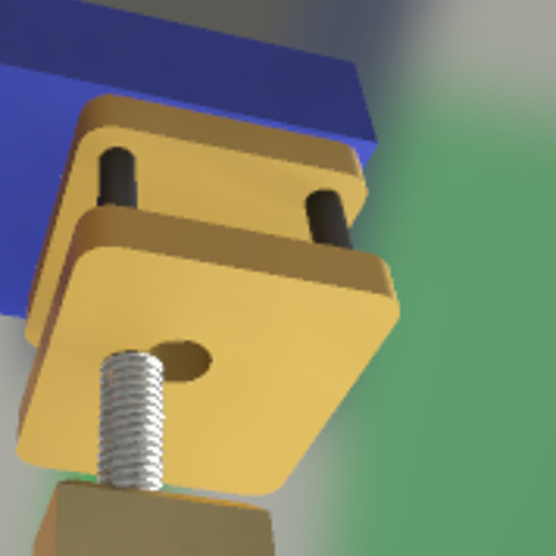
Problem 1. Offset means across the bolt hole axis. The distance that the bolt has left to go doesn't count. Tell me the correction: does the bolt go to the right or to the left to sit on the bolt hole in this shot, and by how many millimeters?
To the right, 5.7 millimeters
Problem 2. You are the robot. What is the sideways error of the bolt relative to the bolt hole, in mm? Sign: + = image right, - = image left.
-5.7 mm
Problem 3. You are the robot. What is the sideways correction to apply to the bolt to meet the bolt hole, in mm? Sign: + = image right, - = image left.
+5.7 mm
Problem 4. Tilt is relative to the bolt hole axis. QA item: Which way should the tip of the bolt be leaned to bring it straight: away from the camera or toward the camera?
The tip should be leaned 10° away from the camera.
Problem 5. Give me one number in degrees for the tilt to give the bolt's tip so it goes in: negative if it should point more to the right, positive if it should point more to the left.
+2°
